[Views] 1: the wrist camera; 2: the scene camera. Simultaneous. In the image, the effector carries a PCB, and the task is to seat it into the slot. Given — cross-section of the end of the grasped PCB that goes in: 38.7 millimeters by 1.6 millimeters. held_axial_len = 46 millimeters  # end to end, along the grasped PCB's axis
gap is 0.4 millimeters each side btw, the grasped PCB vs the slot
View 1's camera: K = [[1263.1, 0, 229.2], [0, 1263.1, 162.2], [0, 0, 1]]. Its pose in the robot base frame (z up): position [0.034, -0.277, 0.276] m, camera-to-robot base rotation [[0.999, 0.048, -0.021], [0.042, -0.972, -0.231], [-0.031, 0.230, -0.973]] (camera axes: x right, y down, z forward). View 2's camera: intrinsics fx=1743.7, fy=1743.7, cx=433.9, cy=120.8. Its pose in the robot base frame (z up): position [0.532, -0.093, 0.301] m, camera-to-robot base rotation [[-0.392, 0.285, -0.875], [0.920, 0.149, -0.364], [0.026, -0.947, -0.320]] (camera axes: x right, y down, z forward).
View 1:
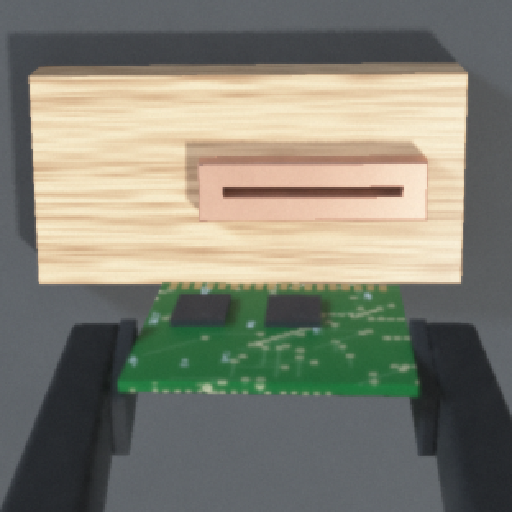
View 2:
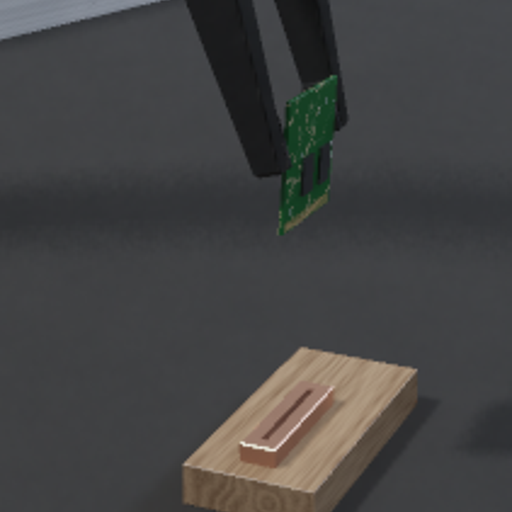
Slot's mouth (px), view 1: (312, 192)
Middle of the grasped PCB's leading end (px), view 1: (280, 287)
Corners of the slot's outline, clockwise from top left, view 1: (222, 187), (403, 186), (403, 197), (222, 197)
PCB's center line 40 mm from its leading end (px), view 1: (269, 372)
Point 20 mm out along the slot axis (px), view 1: (316, 217)
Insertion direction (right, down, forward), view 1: [0.03, -0.23, 0.97]
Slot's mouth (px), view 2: (288, 413)
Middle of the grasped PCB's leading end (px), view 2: (304, 218)
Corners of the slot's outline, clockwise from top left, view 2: (308, 388), (314, 390), (267, 440), (260, 438)
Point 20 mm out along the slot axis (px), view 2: (288, 362)
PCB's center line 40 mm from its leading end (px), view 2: (311, 105)
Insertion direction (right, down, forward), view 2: [-0.03, 0.95, 0.32]
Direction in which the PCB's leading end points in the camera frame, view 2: [-0.08, 0.95, 0.29]
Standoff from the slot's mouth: 71.2 mm
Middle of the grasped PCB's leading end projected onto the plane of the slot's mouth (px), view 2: (303, 405)
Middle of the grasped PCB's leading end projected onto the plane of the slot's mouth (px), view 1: (277, 181)

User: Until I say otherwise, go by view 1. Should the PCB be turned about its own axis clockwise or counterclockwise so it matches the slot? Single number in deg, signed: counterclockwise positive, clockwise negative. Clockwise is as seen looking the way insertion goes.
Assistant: 0

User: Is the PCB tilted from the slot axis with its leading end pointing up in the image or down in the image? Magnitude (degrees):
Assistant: Down, 2°

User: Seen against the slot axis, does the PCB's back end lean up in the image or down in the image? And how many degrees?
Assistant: Up, 2°

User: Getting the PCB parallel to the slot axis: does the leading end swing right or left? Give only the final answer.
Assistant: Left

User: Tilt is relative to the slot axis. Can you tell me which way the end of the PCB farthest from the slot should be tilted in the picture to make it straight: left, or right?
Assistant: Right

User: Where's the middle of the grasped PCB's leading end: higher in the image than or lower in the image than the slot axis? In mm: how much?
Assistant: Higher, 2.3 mm

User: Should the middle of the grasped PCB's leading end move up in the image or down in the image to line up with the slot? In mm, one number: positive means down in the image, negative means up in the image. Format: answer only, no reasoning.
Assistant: 2.3
